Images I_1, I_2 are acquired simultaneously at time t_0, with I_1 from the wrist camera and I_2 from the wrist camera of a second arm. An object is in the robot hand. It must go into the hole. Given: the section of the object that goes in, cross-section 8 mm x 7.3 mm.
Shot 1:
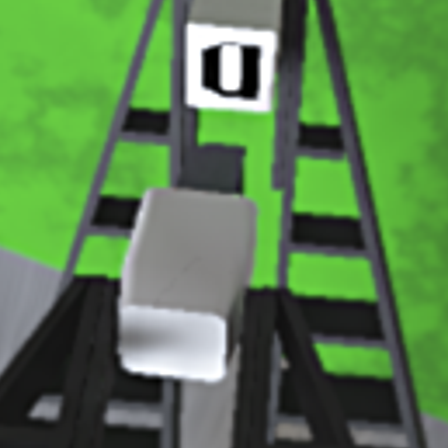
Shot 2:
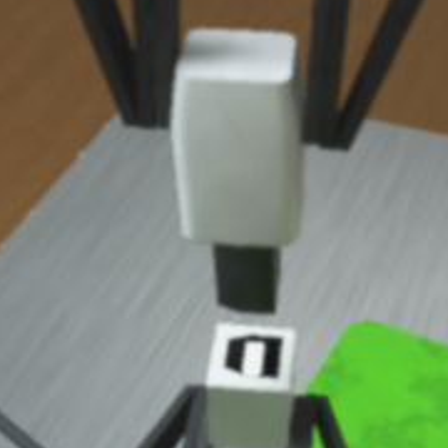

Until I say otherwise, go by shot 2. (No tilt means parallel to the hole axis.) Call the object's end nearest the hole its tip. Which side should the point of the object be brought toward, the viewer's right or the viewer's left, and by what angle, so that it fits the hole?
The viewer's left, 2°
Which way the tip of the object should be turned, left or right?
It should be turned to the left.
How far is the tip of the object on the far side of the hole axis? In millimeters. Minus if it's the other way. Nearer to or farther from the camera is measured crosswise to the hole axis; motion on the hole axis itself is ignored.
-4.5
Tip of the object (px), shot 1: x=216, y=167
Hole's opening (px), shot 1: x=230, y=70
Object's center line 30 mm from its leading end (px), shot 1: x=176, y=328
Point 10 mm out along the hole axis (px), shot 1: x=222, y=112
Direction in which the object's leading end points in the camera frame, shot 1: [0.08, -0.66, 0.75]
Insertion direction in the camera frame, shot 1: [0.04, -0.65, 0.76]
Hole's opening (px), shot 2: x=253, y=355
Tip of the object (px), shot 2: x=249, y=293
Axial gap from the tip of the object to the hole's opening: 15.4 mm
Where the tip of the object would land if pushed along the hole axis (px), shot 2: x=249, y=378
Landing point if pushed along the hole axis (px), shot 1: x=228, y=100
